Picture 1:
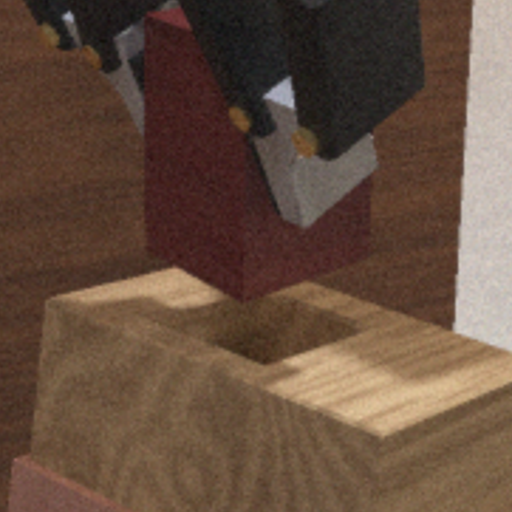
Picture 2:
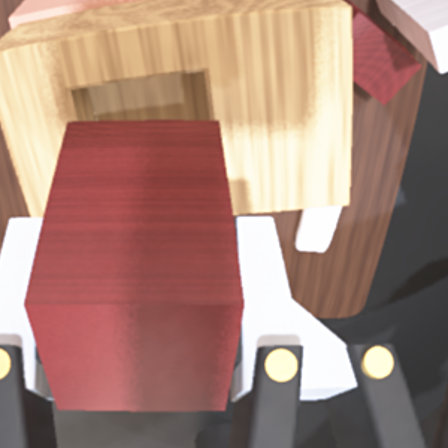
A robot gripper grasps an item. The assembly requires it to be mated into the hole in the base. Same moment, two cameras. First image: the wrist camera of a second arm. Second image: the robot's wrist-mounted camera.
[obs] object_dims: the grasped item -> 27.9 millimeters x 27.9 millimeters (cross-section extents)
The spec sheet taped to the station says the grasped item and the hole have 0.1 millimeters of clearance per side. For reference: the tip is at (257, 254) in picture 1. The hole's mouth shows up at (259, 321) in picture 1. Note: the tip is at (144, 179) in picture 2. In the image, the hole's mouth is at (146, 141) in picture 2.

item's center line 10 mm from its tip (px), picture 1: (258, 201)
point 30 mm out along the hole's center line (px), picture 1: (276, 157)
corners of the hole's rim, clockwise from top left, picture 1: (145, 316), (254, 286), (369, 327), (264, 362)
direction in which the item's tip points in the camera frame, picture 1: [-0.04, 0.98, 0.21]
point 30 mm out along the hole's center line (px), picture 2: (135, 216)
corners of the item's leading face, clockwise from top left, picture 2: (67, 121), (219, 120), (210, 231), (82, 231)
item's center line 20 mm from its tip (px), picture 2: (141, 251)
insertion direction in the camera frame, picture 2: [0.04, -0.64, 0.76]
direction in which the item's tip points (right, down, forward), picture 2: [0.00, -0.75, 0.66]
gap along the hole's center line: 12.8 mm
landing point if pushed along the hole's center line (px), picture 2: (148, 151)
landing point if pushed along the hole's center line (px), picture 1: (249, 324)

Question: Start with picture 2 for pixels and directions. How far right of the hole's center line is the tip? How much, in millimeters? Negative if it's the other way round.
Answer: +0.7

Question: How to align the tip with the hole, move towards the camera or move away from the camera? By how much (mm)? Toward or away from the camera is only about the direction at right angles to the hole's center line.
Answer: 2.3 mm towards

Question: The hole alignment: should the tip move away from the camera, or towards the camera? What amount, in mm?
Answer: 2.3 mm towards

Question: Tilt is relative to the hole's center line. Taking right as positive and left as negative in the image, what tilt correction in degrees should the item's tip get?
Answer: 3°

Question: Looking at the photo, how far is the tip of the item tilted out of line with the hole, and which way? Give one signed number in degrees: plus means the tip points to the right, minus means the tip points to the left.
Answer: -3°

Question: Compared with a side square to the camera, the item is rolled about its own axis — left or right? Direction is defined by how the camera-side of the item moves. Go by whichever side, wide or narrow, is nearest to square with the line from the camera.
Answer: left

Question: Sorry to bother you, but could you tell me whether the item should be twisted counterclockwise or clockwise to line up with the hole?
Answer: Counterclockwise

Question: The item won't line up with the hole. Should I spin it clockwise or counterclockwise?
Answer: Spin it 9° counterclockwise.

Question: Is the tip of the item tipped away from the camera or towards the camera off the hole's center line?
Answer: towards

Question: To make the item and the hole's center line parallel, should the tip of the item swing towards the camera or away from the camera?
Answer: away

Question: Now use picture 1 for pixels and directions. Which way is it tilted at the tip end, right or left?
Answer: right

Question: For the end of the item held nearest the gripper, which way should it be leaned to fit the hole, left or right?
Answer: right

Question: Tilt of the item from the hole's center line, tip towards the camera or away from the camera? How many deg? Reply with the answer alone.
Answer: 7 degrees away

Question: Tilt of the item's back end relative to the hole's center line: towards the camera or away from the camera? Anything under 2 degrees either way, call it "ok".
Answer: towards
